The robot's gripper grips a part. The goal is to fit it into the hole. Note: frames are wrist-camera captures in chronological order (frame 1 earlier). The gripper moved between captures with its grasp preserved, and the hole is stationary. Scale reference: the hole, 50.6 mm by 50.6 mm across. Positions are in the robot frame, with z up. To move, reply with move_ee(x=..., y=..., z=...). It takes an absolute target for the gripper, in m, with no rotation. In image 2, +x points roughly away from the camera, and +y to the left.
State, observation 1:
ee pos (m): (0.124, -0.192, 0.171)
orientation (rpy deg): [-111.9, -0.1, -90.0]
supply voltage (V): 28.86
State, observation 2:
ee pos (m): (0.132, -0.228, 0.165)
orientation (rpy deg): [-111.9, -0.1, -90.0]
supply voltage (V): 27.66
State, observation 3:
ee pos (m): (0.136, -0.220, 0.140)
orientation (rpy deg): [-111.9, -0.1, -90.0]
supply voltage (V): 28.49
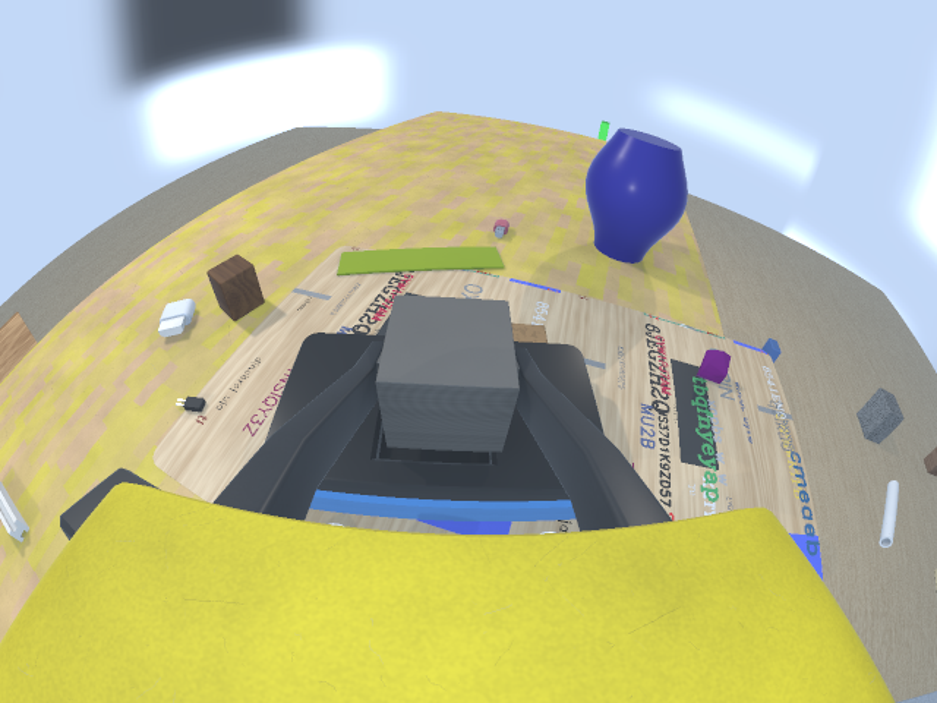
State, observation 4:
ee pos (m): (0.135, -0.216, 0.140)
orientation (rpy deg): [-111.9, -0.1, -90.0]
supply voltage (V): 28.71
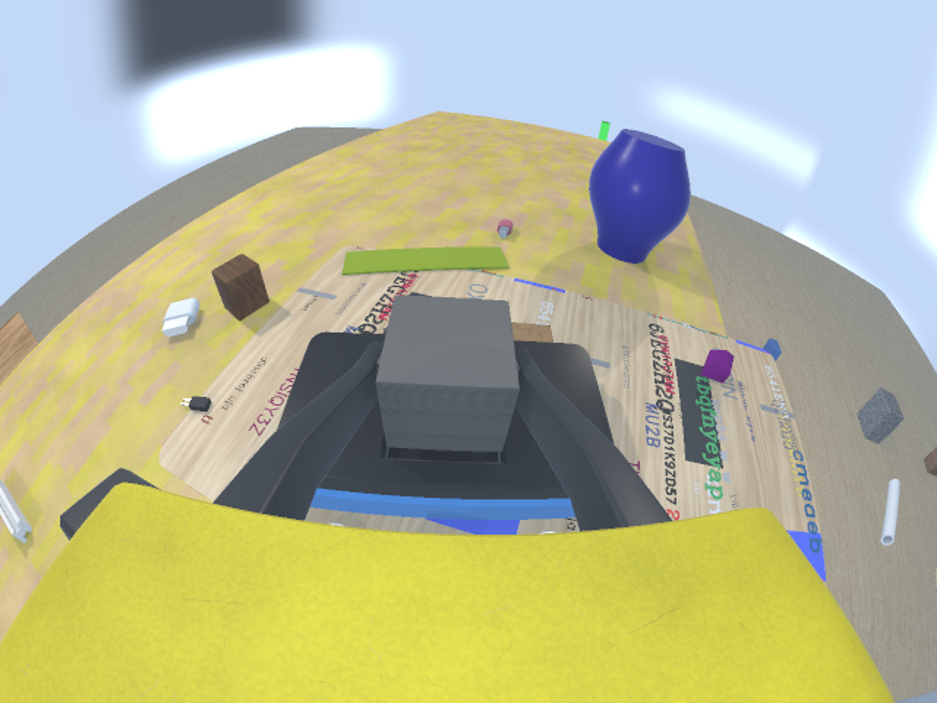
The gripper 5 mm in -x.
move_ee(x=0.130, y=-0.216, z=0.140)

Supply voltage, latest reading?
28.71 V

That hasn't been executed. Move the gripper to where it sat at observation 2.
move_ee(x=0.132, y=-0.228, z=0.165)

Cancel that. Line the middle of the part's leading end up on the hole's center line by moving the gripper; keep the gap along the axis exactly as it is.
move_ee(x=0.136, y=-0.216, z=0.140)
